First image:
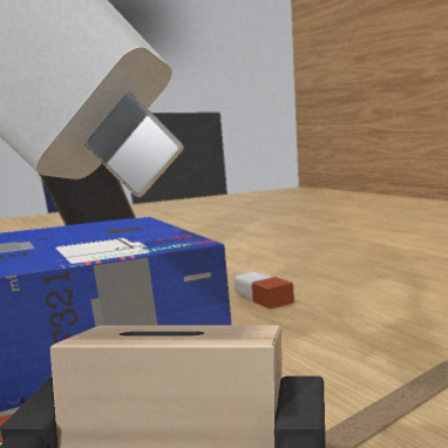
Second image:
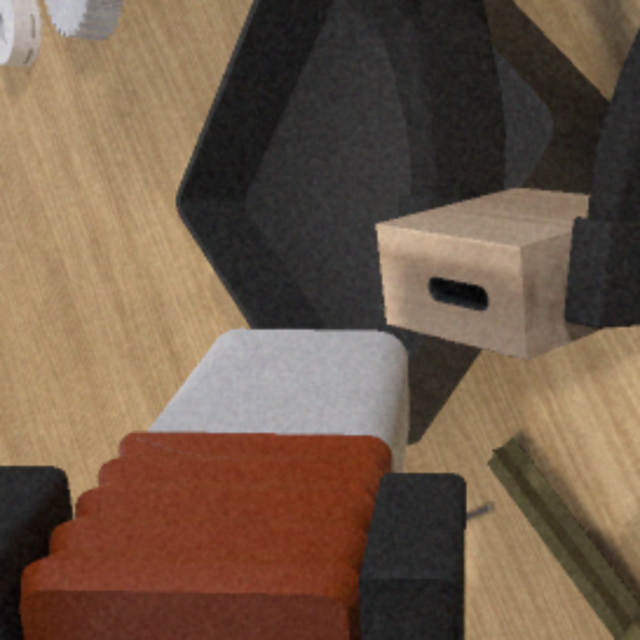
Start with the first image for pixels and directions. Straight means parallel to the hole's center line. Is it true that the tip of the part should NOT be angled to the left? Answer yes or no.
no

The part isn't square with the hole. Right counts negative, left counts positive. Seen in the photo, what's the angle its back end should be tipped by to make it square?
-42°

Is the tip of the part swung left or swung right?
It's swung right.

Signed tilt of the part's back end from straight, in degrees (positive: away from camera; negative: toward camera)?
+18°

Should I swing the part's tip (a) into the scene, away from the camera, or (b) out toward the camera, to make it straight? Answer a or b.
a

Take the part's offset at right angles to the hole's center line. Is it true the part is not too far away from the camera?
No

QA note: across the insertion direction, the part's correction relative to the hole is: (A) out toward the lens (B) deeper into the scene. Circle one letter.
A

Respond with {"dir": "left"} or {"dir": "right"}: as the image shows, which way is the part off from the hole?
{"dir": "right"}
